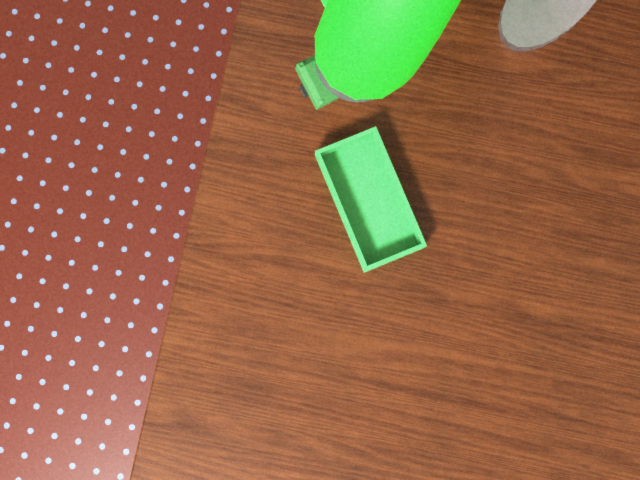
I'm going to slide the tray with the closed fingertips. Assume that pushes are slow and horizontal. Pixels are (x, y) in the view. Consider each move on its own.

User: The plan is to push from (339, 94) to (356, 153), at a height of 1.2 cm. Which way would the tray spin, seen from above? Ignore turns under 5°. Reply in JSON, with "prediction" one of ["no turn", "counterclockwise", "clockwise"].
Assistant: {"prediction": "no turn"}

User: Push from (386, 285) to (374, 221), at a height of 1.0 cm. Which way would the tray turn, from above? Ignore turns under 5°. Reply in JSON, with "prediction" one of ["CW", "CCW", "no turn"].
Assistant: {"prediction": "no turn"}

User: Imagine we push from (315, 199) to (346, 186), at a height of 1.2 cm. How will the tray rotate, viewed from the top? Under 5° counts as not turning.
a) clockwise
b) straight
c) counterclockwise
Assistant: a

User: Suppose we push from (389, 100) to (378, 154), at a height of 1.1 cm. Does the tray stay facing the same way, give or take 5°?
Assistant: No.

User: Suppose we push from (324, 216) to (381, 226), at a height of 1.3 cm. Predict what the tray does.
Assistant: It slides, and turns counterclockwise by about 30° (seen from above).

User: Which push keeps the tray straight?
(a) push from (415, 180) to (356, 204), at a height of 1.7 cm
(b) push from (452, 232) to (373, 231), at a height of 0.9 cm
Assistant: (a)
